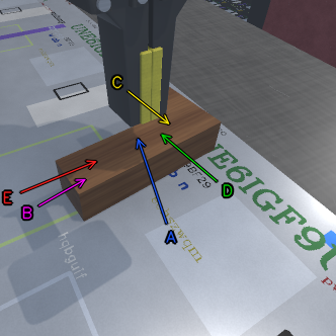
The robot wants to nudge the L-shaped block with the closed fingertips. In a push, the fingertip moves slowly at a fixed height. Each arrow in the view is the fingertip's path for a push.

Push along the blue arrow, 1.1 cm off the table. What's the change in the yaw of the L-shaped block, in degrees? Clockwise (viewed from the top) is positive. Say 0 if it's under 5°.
19
